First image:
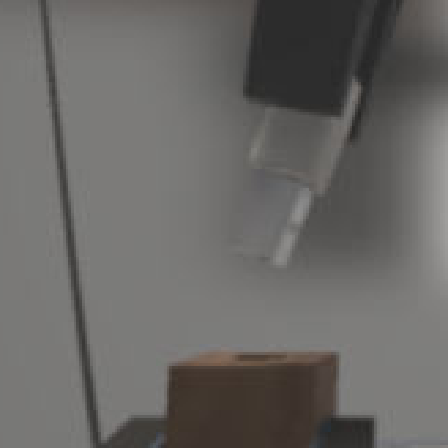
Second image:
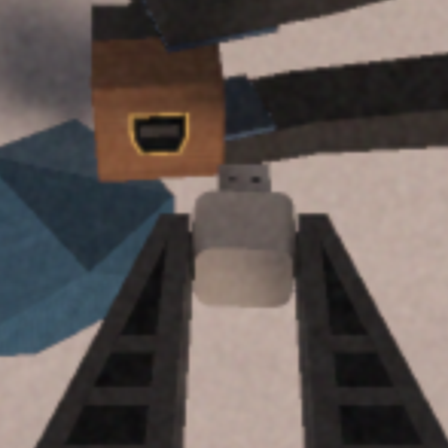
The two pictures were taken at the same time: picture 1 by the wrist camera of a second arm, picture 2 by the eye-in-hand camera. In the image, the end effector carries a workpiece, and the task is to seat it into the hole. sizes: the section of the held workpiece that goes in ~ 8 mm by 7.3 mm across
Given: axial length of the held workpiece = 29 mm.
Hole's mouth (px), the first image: [259, 357]
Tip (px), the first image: [254, 257]
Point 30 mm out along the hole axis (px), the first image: [268, 162]
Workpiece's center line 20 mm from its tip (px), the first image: [306, 128]
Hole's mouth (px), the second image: [159, 134]
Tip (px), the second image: [243, 185]
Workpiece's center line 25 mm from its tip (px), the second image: [243, 262]
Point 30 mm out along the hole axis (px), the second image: [167, 266]
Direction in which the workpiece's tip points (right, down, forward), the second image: [0.00, -0.35, 0.94]
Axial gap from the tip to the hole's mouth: 15.1 mm
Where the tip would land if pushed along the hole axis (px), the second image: [235, 123]
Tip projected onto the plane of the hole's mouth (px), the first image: [249, 364]
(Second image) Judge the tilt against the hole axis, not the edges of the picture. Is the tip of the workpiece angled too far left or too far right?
Too far right
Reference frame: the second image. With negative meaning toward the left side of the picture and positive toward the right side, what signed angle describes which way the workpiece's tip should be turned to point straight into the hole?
-4°
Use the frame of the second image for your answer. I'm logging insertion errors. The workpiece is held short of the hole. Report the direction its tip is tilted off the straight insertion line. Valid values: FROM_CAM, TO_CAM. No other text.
FROM_CAM
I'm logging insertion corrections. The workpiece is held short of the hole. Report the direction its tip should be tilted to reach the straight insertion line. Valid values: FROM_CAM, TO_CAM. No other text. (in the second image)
TO_CAM
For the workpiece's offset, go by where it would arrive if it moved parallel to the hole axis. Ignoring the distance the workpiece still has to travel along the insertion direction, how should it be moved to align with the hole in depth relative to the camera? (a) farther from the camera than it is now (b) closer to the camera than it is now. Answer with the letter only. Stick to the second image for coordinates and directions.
a
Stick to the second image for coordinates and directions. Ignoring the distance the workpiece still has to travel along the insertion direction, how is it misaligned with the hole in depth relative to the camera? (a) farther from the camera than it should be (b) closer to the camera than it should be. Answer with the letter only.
b
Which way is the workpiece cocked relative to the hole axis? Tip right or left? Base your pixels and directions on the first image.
Left
